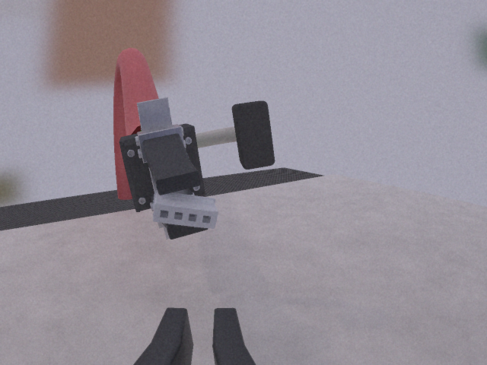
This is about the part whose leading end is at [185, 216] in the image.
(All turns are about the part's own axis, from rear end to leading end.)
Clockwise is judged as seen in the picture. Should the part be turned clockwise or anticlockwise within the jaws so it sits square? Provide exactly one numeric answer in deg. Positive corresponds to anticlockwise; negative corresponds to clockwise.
+20
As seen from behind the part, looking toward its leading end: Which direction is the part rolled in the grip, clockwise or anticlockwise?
Anticlockwise
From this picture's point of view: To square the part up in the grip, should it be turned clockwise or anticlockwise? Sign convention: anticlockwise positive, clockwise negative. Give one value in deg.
+20
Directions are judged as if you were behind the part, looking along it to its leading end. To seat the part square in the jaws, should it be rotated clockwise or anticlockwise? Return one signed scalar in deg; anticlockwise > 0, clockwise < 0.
-20
